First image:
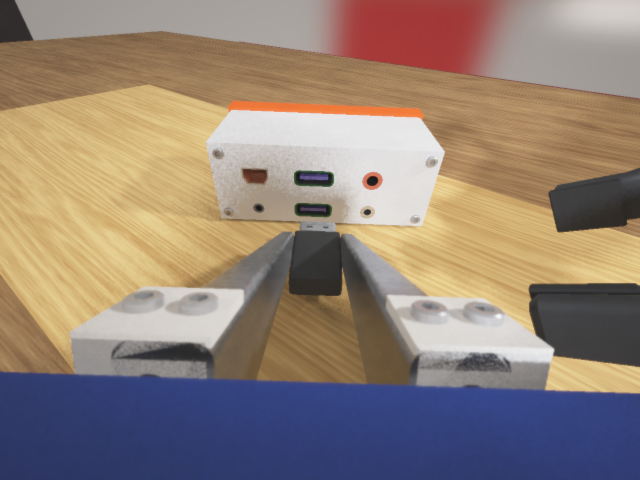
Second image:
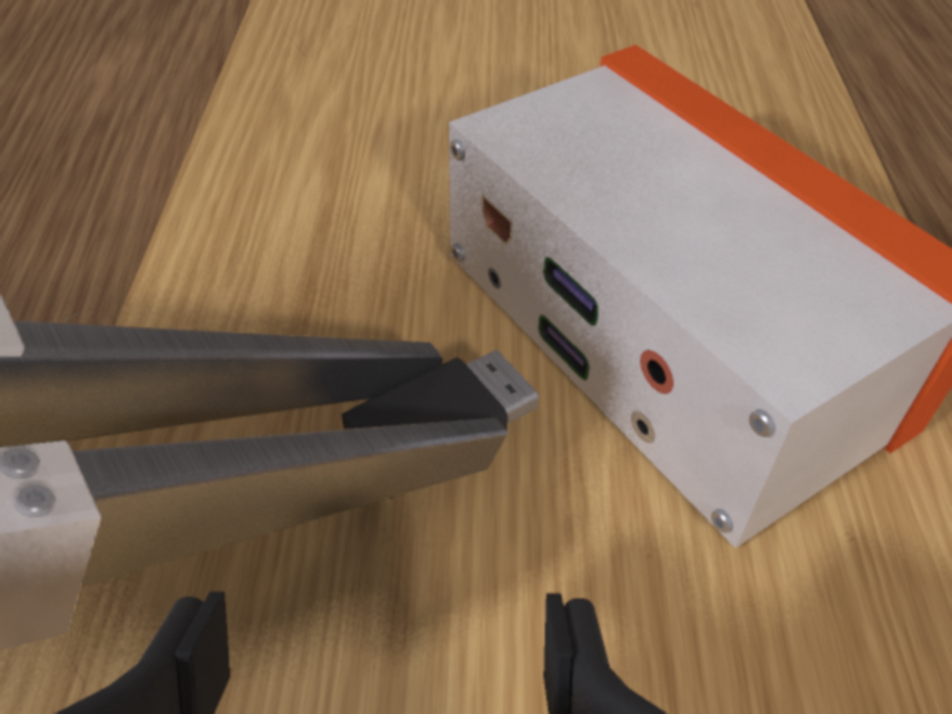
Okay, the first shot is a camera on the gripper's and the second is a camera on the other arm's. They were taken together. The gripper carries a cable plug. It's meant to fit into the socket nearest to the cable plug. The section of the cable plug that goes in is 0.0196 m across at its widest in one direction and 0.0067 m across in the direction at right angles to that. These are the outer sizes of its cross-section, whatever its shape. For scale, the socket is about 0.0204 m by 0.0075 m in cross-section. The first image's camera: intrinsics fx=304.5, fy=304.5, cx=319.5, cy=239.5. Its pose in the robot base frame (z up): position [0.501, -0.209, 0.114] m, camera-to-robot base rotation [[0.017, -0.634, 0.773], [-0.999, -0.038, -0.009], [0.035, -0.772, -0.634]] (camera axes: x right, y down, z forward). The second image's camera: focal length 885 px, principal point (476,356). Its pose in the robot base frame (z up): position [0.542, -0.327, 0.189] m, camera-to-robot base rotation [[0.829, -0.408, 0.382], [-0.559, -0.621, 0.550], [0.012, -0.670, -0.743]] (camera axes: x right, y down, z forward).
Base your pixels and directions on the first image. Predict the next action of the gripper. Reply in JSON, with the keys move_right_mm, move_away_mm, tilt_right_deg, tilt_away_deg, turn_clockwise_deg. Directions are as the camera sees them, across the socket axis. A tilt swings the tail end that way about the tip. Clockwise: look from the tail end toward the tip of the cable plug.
{"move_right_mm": -3.1, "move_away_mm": 1.5, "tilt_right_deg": 0, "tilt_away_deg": 0, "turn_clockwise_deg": 0}
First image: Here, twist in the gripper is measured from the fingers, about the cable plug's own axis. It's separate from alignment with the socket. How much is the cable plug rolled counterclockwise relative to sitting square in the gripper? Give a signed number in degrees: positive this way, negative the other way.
0
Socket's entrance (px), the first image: (313,210)
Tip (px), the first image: (317,226)
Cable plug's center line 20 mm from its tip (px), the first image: (316,249)
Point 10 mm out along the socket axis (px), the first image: (312,219)
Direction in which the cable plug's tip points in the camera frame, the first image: [0.02, -0.63, 0.77]
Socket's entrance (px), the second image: (563,347)
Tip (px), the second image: (516,378)
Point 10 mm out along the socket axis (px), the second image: (533,362)
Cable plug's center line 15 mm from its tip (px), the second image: (469,402)
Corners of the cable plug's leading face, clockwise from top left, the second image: (495,346), (539,394), (537,410), (494,363)
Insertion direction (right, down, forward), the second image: [0.83, -0.41, 0.38]
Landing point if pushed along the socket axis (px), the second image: (570,350)
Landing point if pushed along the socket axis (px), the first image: (318,208)
